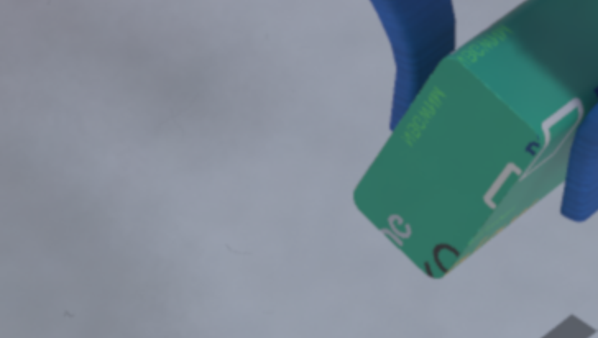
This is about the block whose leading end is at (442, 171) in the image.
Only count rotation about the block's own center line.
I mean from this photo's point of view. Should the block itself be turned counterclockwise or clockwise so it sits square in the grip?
counterclockwise
